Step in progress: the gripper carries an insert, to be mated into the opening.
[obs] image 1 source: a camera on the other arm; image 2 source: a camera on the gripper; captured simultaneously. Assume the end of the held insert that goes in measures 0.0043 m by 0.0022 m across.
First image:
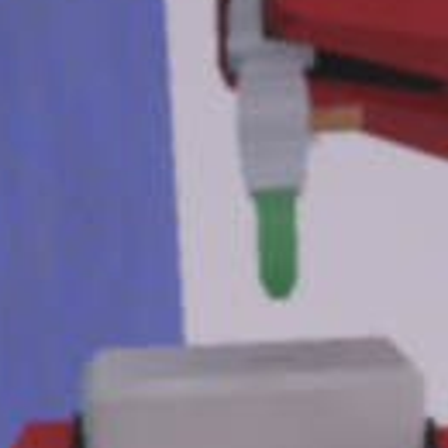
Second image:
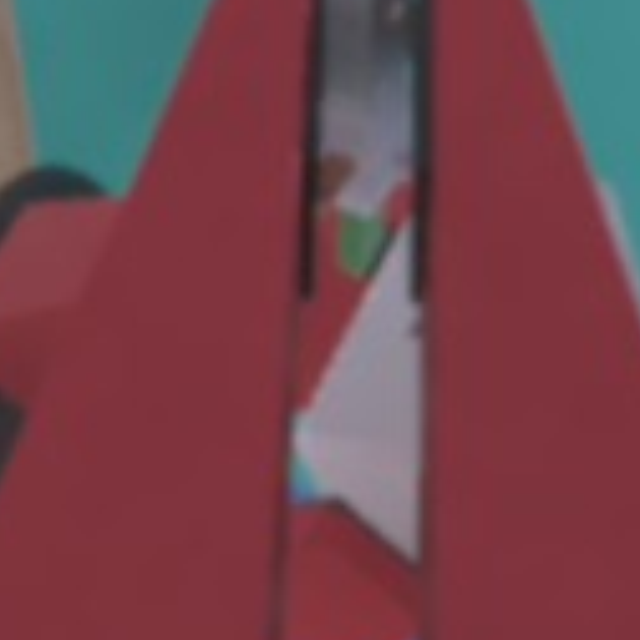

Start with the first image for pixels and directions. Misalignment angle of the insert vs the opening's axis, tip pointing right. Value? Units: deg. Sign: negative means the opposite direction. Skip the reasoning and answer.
+1
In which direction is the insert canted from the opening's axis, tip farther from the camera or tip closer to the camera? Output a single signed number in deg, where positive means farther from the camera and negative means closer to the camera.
-22
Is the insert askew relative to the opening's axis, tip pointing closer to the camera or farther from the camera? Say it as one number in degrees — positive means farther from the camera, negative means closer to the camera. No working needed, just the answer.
-22
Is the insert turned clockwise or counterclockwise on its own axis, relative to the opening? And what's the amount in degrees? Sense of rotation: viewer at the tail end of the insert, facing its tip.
Hard to tell from this view: probably between 11° clockwise and 19° counterclockwise. I'd look again from closer, or from another side.
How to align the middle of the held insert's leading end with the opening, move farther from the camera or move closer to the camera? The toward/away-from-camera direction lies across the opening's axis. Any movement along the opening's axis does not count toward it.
farther
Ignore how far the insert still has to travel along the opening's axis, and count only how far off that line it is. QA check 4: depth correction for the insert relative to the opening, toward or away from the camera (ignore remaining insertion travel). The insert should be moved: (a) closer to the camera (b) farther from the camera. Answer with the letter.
b
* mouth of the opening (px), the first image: (269, 359)
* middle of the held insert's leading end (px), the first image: (279, 299)
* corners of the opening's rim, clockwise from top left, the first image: (246, 358), (289, 356), (292, 361), (248, 363)
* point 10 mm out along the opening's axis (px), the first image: (267, 266)
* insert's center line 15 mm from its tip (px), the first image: (274, 154)
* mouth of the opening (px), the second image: (429, 318)
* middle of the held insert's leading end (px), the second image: (359, 268)
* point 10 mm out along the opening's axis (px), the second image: (396, 241)
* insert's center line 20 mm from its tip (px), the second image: (364, 116)
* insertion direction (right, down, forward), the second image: [0.33, 0.67, 0.67]
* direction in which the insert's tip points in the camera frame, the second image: [-0.01, 0.59, 0.81]
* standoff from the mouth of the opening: 7.3 mm
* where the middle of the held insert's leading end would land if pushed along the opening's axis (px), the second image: (384, 322)
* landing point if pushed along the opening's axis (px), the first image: (280, 367)
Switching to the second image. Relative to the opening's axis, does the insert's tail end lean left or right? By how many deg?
16° right
